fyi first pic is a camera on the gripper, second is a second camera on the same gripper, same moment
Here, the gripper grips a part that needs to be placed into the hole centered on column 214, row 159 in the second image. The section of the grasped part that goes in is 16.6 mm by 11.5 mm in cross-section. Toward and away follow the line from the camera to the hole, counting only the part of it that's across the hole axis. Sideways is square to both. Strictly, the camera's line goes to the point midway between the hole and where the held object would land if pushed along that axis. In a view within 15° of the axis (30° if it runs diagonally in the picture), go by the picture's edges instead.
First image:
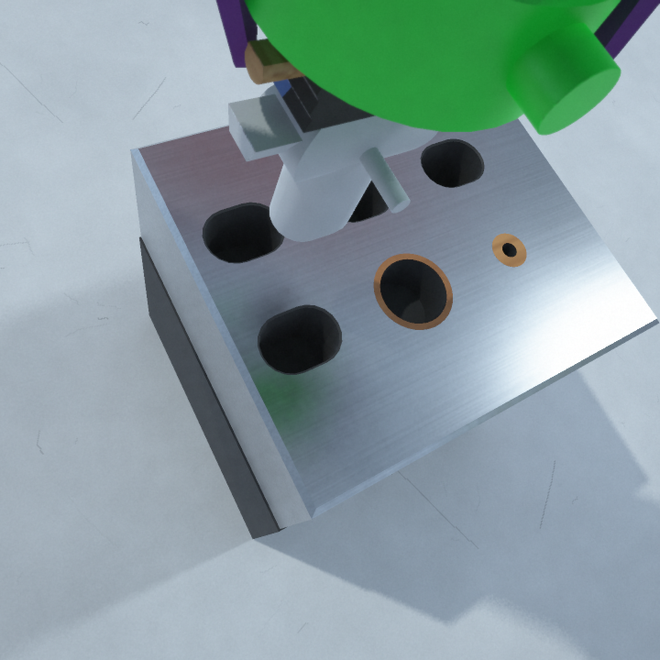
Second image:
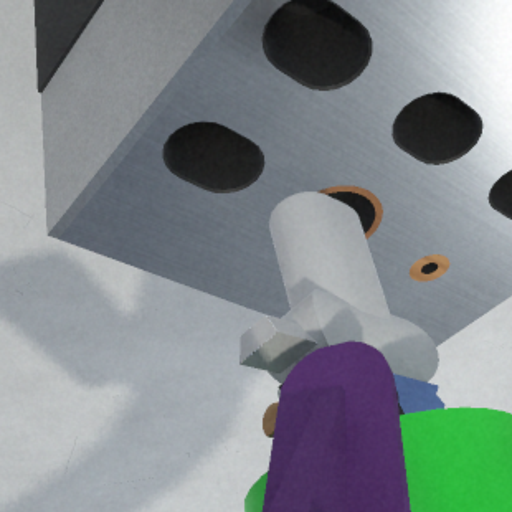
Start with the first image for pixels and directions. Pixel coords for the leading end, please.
[309, 214]

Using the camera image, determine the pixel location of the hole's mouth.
[300, 338]

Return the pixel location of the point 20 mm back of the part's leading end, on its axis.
[339, 145]

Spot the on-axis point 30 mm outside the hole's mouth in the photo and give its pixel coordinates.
[332, 280]

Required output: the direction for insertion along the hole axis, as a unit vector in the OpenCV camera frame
[-0.24, 0.36, 0.90]

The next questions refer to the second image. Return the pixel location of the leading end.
[313, 219]

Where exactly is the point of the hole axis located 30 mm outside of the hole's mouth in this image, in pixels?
[237, 286]

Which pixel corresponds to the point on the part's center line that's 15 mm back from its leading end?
[335, 293]

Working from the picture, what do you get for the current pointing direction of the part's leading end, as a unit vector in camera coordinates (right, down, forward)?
[-0.25, -0.88, 0.41]

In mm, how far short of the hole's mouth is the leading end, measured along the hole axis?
25.3 mm

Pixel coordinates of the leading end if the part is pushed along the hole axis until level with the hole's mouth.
[288, 113]

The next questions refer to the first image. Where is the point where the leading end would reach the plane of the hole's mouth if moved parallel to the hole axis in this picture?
[287, 272]

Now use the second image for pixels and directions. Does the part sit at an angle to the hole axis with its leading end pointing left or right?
left

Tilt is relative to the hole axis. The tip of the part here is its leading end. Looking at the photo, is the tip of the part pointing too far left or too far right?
It's pointing too far left.

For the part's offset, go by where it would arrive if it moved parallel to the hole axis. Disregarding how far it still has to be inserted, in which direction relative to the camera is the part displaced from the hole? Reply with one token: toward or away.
toward

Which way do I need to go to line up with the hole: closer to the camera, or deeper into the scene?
Deeper into the scene.

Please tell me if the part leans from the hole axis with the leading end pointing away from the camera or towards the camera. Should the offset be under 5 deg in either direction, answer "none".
none

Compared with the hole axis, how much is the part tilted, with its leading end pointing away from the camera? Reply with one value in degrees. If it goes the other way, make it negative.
-2.5

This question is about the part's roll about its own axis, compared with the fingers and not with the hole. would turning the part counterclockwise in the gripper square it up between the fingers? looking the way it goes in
no

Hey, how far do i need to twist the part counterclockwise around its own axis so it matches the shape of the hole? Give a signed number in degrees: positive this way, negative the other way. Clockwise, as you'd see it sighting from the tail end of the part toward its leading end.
-0.6
